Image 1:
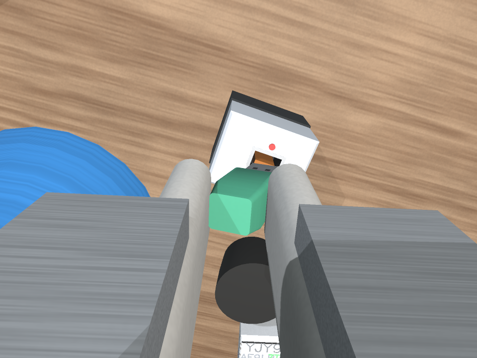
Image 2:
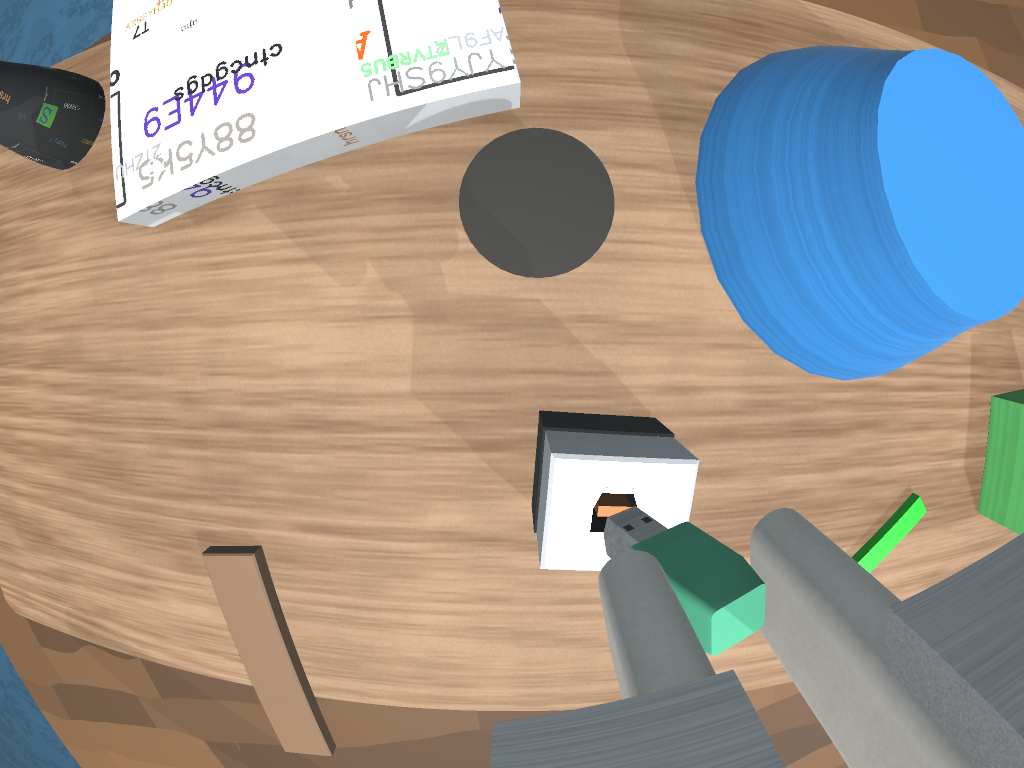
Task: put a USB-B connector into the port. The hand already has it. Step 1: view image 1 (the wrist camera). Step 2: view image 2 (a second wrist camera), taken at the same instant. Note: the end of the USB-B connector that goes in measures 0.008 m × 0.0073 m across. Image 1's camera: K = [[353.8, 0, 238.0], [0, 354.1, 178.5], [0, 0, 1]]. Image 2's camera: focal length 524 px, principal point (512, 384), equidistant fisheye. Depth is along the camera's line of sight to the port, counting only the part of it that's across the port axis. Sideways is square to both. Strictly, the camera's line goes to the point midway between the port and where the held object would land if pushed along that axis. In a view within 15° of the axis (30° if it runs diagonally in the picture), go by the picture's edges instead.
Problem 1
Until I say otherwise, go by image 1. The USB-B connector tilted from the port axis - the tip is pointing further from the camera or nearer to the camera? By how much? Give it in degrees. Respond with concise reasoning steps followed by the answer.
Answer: Tip at (265, 176)
30 mm back along its center line: (231, 212)
If it were straight, that would be at (274, 229)
The difference has a component of 20.5 px nearer to the camera
At about 4.16 px/mm, that's 20.5 / 4.16 = 4.9 mm
Its rear end leans asin(4.9 / 30) = 9° that way, so its tip points further from the camera
Answer: Further, 9°
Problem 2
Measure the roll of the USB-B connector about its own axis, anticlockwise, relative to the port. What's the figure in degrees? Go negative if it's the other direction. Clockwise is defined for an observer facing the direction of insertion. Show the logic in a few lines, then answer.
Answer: Across its tip, its midline runs from (251, 174) to (278, 178)
Matched to the port, that would run from (252, 171) to (277, 182)
So it's rolled about 17° anticlockwise
Answer: +17
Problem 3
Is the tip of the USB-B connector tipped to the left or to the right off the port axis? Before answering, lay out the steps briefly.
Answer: Tip at (265, 176)
30 mm back along its center line: (231, 212)
If it were straight, that would be at (274, 229)
The difference has a component of 39.3 px to the left
At about 4.71 px/mm, that's 39.3 / 4.71 = 8.3 mm
Its rear end leans asin(8.3 / 30) = 16° that way, so its tip points to the right
Answer: Right
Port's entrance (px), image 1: (263, 166)
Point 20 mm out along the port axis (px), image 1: (268, 193)
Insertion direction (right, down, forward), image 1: [0.01, -0.38, 0.92]
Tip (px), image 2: (623, 528)
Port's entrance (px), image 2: (615, 513)
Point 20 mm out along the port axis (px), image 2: (638, 563)
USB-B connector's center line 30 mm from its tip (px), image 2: (733, 616)
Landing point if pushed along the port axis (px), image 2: (615, 512)
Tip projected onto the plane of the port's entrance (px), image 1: (263, 167)
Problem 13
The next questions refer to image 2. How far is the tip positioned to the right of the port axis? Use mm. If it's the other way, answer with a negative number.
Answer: +0.1
